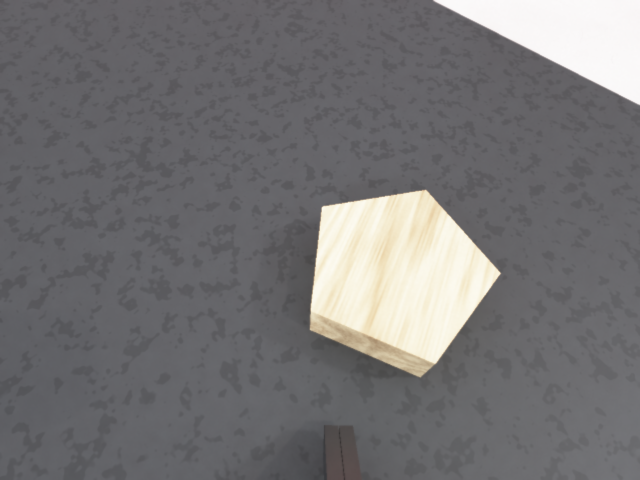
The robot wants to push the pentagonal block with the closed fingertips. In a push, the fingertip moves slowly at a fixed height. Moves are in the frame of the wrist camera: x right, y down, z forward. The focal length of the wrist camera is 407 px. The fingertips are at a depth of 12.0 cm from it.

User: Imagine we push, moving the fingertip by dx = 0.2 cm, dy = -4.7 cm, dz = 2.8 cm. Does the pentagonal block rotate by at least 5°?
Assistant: Yes.

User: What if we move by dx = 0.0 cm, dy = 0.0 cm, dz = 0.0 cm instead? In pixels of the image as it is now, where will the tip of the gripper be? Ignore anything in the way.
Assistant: [337, 440]

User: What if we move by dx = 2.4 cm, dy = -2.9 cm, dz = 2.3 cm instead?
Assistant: [403, 325]
